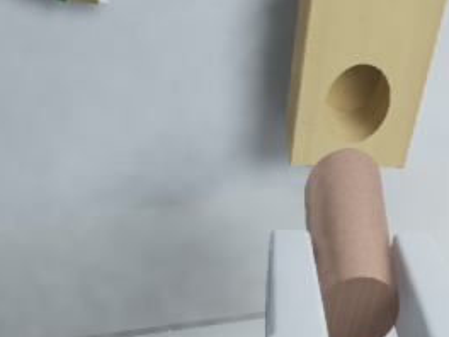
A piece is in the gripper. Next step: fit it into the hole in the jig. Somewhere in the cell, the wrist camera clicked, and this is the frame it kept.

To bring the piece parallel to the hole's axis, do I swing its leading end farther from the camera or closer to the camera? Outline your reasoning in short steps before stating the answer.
Leading end at (342, 189)
30 mm back along its center line: (353, 311)
If it were straight, that would be at (360, 304)
The difference has a component of 6.4 px farther from the camera
At about 3.83 px/mm, that's 6.4 / 3.83 = 1.7 mm
Its rear end leans asin(1.7 / 30) = 3° that way, so its leading end points closer to the camera
=> Farther

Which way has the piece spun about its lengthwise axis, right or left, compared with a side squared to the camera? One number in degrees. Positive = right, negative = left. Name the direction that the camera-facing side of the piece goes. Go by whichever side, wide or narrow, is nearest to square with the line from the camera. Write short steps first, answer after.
Across its leading end, its midline runs from (305, 187) to (379, 191)
Square to the camera, that would run from (304, 193) to (380, 185)
So it's rolled about 12° right
=> 12

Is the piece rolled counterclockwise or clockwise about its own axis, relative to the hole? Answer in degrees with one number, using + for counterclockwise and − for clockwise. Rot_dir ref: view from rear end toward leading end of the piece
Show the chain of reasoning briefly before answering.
Across its leading end, its midline runs from (305, 187) to (379, 191)
Matched to the hole, that would run from (305, 187) to (379, 191)
So it's rolled about 0°
=> 0

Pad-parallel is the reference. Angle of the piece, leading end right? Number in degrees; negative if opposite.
2

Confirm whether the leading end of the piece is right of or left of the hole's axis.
Left

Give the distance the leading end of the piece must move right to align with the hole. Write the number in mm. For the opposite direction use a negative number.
6.1

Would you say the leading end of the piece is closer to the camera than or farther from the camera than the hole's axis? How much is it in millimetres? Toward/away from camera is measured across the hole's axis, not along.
Closer, 5.8 mm

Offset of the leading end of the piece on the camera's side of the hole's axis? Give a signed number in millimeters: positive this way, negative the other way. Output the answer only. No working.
5.8

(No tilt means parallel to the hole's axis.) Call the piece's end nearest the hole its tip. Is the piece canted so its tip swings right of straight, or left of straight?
Right

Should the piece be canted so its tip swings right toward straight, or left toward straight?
Left
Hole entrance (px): (356, 105)
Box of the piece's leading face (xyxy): [304, 148, 381, 226]
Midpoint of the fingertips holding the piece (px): (347, 262)
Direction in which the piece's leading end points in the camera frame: [0.04, -0.76, 0.64]
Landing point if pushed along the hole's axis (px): (326, 90)
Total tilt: 4 degrees
